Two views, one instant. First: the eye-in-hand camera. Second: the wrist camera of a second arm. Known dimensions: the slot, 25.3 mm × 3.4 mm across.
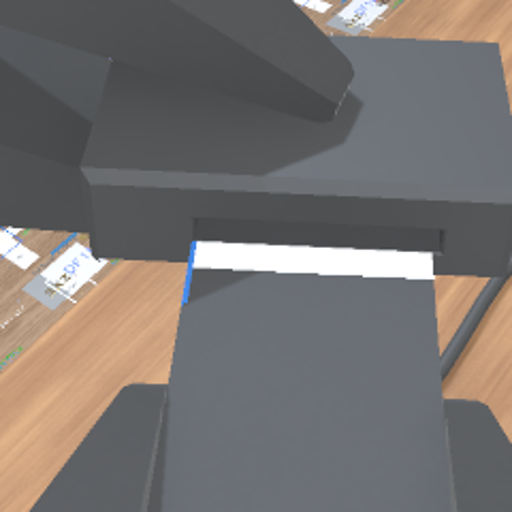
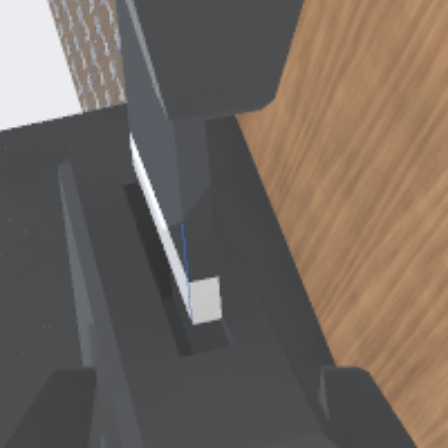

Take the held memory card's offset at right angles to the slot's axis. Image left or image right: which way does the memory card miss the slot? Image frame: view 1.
Image left

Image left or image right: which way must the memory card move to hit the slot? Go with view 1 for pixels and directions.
Image right

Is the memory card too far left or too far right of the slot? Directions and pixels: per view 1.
left
